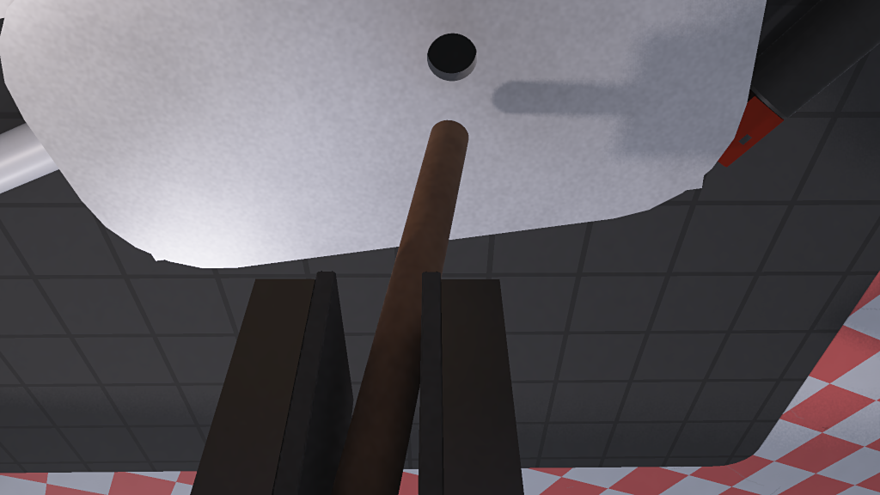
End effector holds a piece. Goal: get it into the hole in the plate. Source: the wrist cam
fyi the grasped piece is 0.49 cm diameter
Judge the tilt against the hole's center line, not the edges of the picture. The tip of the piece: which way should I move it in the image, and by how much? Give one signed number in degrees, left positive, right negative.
9°
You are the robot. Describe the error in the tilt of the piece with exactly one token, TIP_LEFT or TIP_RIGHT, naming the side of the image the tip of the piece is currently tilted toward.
TIP_RIGHT
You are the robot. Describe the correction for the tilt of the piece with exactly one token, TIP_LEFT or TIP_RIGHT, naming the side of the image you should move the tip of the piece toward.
TIP_LEFT
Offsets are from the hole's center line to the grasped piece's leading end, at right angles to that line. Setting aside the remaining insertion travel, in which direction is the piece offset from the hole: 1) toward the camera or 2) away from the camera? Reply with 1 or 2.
2
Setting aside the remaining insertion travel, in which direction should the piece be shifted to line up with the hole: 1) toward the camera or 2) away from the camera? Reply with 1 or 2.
1
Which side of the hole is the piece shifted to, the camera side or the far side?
The far side, 6.0 mm.
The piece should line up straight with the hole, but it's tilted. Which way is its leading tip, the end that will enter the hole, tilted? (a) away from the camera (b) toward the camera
b
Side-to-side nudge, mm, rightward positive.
0.7 mm
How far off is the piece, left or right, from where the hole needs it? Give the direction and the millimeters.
0.7 mm left
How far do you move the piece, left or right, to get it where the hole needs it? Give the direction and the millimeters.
0.7 mm right
